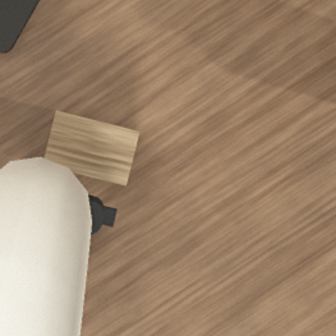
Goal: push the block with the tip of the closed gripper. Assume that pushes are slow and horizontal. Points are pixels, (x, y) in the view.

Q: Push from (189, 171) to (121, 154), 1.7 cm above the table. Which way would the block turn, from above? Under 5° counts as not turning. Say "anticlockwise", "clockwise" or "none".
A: none
